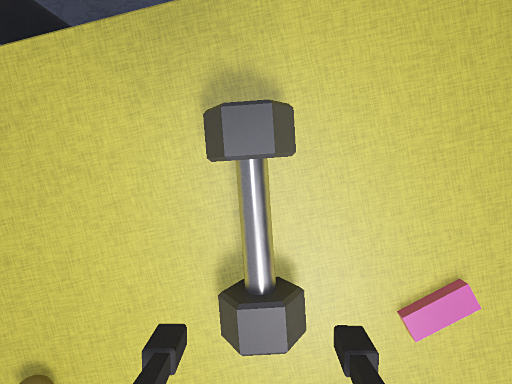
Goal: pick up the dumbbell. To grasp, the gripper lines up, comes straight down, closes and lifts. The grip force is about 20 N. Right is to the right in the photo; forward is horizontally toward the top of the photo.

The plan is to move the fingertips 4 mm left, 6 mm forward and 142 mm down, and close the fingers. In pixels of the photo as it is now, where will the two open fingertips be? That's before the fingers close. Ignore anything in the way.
[223, 229] and [289, 229]

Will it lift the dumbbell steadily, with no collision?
No

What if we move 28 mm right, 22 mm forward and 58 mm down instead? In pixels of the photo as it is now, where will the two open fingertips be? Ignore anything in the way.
[268, 231] and [367, 231]

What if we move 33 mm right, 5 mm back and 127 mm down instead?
[274, 250] and [344, 250]

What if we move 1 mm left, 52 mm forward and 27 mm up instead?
[157, 182] and [357, 183]

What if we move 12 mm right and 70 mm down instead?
[238, 268] and [329, 269]
